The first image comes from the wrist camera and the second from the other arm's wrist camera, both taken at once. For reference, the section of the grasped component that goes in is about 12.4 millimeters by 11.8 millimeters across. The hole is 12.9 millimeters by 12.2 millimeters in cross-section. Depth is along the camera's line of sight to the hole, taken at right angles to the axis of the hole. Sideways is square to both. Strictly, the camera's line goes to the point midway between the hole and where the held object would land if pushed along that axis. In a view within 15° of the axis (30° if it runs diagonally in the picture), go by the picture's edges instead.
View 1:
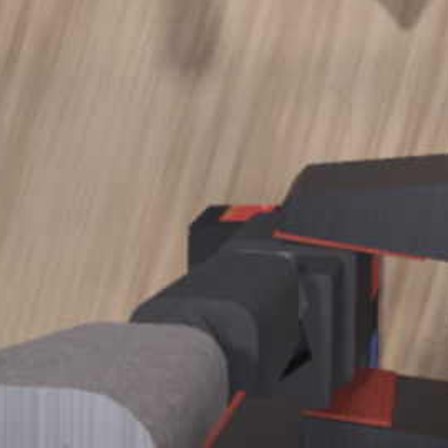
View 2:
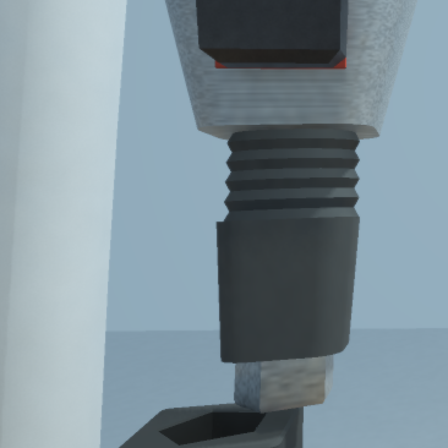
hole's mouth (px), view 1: (266,343)
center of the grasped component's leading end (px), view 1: (266,288)
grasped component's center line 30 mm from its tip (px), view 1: (163,404)
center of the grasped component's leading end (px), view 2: (286,400)
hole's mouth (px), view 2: (215,424)
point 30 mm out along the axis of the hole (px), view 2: (223,190)
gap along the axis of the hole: 0.2 cm
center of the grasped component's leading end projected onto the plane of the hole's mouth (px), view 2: (286,419)
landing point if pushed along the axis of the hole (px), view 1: (272,280)

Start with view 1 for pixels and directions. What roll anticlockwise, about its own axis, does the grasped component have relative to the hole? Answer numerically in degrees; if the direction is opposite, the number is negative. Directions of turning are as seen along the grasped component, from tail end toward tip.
0

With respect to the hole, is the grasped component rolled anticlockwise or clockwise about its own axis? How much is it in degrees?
0°

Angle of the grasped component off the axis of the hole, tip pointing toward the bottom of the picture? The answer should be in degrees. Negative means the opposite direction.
0

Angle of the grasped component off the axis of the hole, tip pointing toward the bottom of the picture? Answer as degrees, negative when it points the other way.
0

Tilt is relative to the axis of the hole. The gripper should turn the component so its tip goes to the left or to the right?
So the tip goes to the left.

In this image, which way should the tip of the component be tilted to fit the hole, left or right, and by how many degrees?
Left, 4 degrees

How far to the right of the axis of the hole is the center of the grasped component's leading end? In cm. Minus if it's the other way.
0.1

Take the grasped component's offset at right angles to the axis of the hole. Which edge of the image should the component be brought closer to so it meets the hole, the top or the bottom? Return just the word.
bottom

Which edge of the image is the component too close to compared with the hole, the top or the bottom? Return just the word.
top

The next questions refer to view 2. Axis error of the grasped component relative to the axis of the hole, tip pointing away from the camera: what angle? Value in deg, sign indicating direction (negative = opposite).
-4

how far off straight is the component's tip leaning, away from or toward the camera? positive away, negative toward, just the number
-4°
